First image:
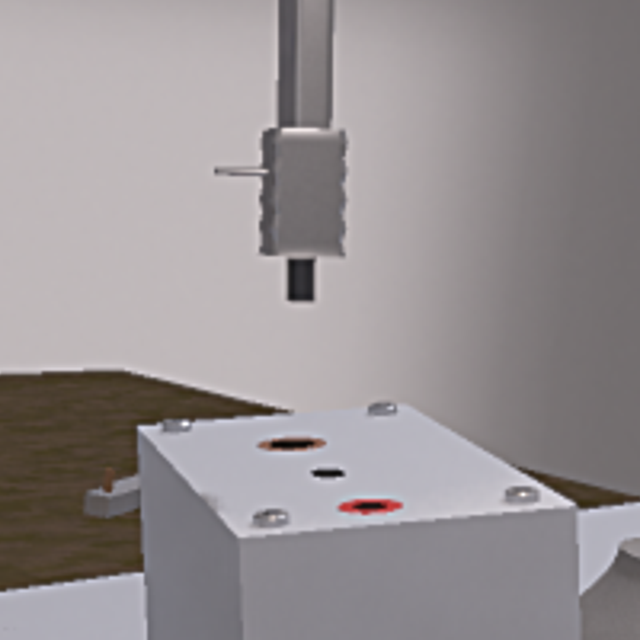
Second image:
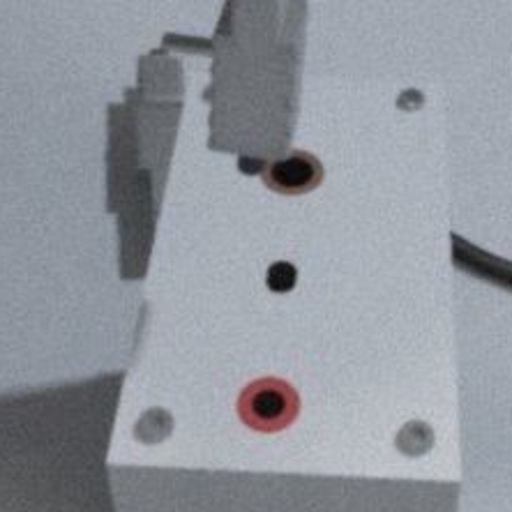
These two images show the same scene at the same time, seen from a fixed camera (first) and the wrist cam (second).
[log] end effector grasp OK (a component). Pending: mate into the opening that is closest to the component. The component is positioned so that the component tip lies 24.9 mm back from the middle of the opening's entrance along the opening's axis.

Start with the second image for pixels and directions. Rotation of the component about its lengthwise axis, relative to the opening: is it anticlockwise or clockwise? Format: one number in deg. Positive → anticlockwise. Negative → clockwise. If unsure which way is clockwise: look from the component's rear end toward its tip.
-3.9
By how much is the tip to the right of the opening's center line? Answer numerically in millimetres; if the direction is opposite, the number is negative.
-3.6
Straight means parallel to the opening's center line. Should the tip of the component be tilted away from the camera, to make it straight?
Yes
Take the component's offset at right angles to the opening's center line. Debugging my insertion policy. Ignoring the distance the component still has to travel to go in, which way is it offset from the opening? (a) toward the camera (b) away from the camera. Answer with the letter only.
a
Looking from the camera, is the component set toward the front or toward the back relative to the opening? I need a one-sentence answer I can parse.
It is set toward the front.
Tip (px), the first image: [300, 301]
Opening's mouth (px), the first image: [328, 473]
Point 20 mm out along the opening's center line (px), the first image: [322, 332]
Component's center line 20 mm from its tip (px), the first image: [303, 156]
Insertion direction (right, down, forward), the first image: [0.04, 0.99, 0.11]
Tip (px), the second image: [251, 162]
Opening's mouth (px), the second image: [281, 276]
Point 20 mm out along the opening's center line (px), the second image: [279, 181]
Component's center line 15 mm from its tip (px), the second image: [258, 72]
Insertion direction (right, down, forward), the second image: [-0.01, 0.78, 0.63]
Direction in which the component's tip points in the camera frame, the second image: [-0.09, 0.81, 0.57]
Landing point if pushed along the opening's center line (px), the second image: [257, 284]
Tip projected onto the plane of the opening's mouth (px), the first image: [307, 477]
